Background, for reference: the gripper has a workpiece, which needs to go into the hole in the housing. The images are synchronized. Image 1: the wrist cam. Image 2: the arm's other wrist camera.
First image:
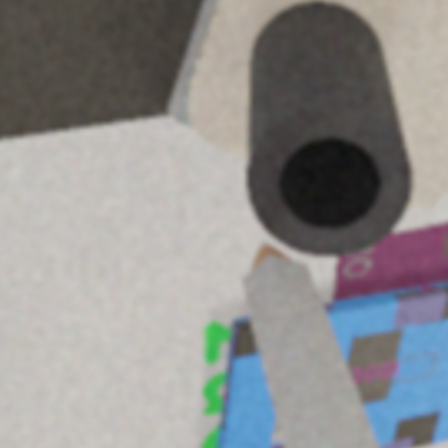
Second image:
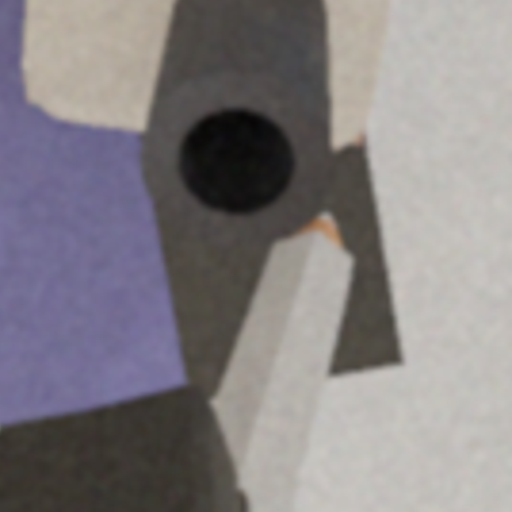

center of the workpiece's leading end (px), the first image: (263, 243)
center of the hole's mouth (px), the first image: (330, 184)
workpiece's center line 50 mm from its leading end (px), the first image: (320, 419)
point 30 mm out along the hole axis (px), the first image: (342, 294)
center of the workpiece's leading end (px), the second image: (326, 218)
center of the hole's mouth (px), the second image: (236, 162)
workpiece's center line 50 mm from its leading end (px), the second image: (262, 427)
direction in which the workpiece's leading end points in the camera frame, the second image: [0.22, -0.43, 0.87]
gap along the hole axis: 0.2 mm
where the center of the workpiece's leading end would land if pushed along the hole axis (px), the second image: (326, 217)
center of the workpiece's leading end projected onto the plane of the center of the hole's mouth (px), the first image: (263, 243)

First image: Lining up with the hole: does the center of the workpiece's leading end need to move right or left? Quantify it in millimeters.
right, 9.5 mm

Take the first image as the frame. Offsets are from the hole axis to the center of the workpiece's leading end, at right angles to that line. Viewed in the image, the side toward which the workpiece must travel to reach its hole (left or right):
Right

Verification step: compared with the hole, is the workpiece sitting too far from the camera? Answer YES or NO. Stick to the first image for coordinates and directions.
YES

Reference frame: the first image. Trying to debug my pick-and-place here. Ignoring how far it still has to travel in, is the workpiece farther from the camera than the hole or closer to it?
Farther

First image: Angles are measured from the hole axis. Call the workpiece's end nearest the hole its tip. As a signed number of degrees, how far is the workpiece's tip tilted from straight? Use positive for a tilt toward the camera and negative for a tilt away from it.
-6°

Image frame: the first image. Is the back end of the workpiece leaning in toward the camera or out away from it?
toward

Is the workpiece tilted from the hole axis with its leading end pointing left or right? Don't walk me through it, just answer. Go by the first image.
left

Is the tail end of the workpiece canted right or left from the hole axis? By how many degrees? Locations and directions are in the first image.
right, 7 degrees

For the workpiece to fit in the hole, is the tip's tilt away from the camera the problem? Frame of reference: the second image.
Yes

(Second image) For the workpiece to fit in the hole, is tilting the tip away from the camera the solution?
No

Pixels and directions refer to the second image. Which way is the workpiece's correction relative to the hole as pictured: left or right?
Left

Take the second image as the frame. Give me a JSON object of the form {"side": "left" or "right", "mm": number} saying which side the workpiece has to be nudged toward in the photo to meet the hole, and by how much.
{"side": "left", "mm": 10.8}

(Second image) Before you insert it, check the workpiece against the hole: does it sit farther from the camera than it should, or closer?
Farther

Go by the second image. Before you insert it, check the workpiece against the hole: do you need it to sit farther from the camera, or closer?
Closer
